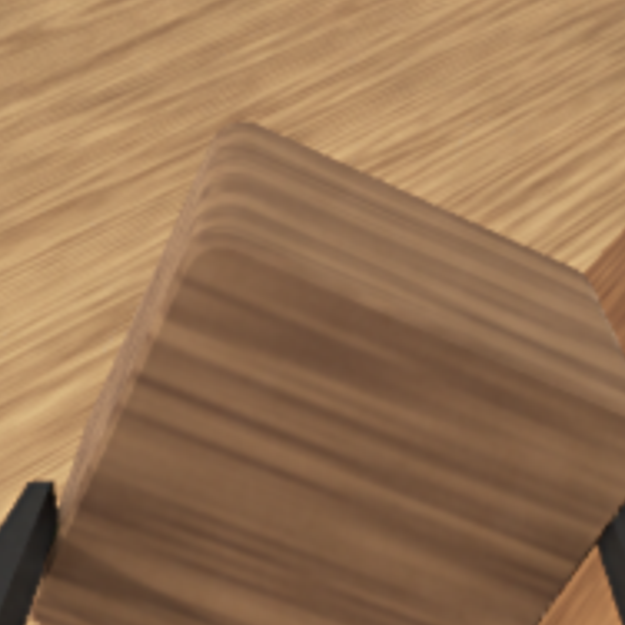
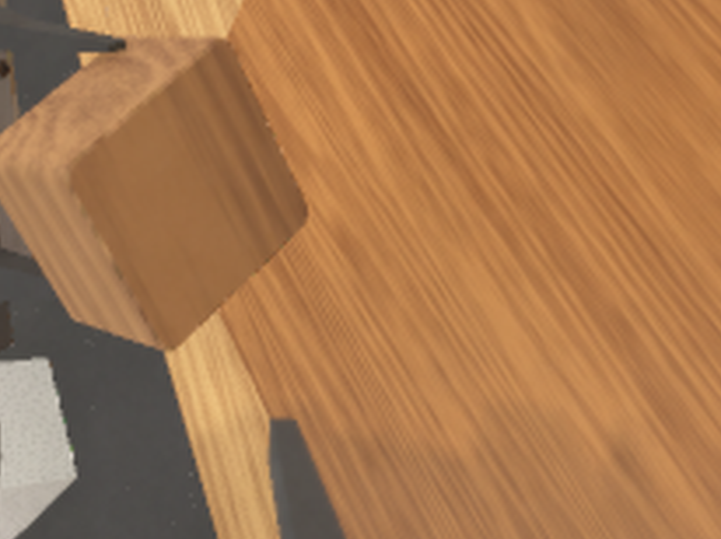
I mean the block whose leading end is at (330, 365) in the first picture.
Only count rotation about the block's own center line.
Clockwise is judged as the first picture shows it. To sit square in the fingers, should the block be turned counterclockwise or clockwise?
counterclockwise
